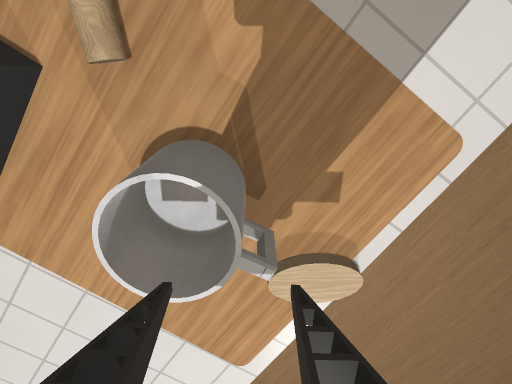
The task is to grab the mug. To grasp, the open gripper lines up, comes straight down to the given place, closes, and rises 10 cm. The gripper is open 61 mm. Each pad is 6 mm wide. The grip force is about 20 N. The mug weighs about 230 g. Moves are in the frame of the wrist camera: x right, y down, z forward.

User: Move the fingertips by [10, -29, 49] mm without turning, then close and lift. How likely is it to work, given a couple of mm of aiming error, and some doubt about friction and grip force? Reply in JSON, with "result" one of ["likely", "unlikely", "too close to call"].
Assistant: {"result": "likely"}
